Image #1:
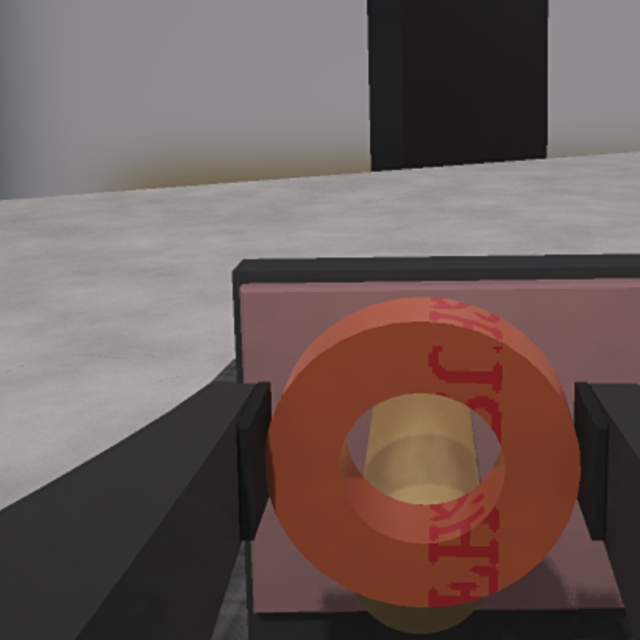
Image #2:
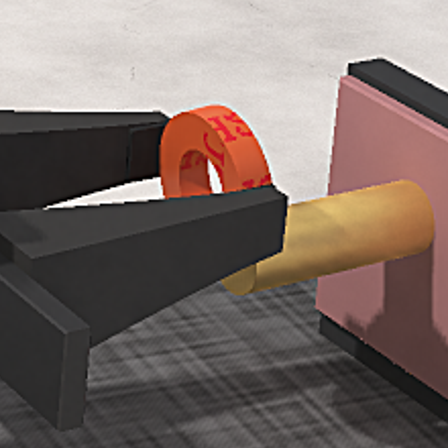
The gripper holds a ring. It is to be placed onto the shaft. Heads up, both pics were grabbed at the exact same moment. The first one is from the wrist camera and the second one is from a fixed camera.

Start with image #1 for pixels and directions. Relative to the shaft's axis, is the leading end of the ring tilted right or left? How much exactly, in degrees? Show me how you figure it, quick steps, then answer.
Leading end at (423, 435)
10 mm back along its center line: (421, 477)
If it were straight, that would be at (424, 470)
The difference has a component of 2.9 px left
At about 8.59 px/mm, that's 2.9 / 8.59 = 0.3 mm
Its tail end leans asin(0.3 / 10) = 2° that way, so its leading end points right
So: Right, 2°
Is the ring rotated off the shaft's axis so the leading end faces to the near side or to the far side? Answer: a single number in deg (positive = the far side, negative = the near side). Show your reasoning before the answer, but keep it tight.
Leading end at (423, 435)
10 mm back along its center line: (421, 477)
If it were straight, that would be at (424, 470)
The difference has a component of 6.9 px to the far side
At about 8.11 px/mm, that's 6.9 / 8.11 = 0.9 mm
Its tail end leans asin(0.9 / 10) = 5° that way, so its leading end points to the near side
So: -5
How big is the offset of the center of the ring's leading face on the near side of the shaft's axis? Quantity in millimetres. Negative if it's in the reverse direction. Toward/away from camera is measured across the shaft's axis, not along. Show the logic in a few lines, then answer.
Image #1: leading end at (423, 435), shaft at (420, 569)
Image #2: leading end at (231, 182), shaft at (233, 256)
Let g be the gap along the axis, d the offset away from image #1's camera, and s the offset to the right in image #1
s ≈ 0.4 mm
In image #1 it looks -15.8 mm out along the axis: 0.51 g + 0.86 d = -15.8
In image #2 it looks -3.4 mm out along the axis: 0.83 g + 0.29 d - 0.47 s = -3.4
Solving: g = 3.2 mm, d = -20.3 mm
So: 20.3
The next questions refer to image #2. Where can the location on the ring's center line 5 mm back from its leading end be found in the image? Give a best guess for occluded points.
(213, 187)
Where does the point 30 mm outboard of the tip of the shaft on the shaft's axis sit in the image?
(127, 280)
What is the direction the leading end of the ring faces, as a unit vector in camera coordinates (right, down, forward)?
[0.85, -0.20, 0.48]
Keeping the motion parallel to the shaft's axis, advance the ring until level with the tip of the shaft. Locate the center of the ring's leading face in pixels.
(242, 179)
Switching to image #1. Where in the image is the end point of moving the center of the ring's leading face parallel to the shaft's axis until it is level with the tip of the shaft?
(423, 425)
